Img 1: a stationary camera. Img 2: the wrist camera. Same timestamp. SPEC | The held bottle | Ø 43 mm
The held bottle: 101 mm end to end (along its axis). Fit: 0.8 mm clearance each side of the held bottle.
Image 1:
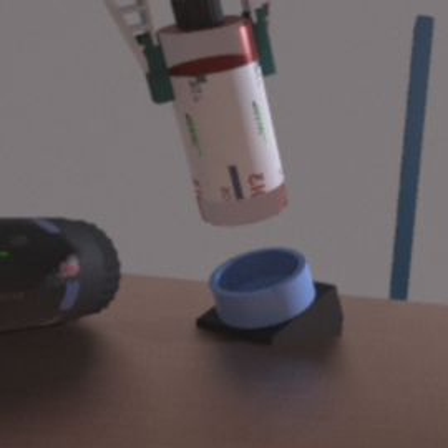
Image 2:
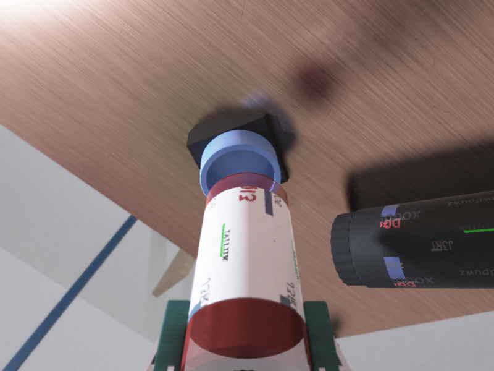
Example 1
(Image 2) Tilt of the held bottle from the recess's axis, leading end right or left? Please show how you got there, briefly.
Leading end at (247, 202)
50 mm back along its center line: (246, 282)
If it were straight, that would be at (255, 278)
The difference has a component of 9.4 px left
At about 2.43 px/mm, that's 9.4 / 2.43 = 3.9 mm
Its tail end leans asin(3.9 / 50) = 4° that way, so its leading end points right
Answer: right
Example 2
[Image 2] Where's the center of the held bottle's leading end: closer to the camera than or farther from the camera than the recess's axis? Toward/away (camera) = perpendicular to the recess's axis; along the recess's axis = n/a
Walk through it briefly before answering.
Image 2: leading end at (247, 202), recess at (240, 180)
Image 1: leading end at (245, 211), recess at (257, 270)
Let g be the gap along the axis, d the offset away from image 2's camera, and s the offset to the right in image 2
s ≈ 2.4 mm
In image 2 it looks 12.3 mm out along the axis: 0.56 g + 0.83 d - 0.01 s = 12.3
In image 1 it looks 29.4 mm out along the axis: 0.9 g + 0.39 d - 0.19 s = 29.4
Solving: g = 37.8 mm, d = -10.6 mm
Answer: closer
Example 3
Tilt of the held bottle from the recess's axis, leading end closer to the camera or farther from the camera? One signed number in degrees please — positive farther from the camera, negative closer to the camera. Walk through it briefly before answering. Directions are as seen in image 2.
Leading end at (247, 202)
50 mm back along its center line: (246, 282)
If it were straight, that would be at (255, 278)
The difference has a component of 3.8 px farther from the camera
At about 1.58 px/mm, that's 3.8 / 1.58 = 2.4 mm
Its tail end leans asin(2.4 / 50) = 3° that way, so its leading end points closer to the camera
Answer: -3
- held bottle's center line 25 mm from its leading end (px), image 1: (233, 162)
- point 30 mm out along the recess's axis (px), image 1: (242, 219)
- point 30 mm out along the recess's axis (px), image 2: (243, 209)
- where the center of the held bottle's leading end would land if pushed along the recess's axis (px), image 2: (243, 165)
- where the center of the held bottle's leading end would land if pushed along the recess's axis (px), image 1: (265, 278)
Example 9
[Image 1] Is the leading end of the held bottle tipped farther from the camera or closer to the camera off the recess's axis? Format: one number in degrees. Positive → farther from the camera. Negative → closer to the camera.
-4
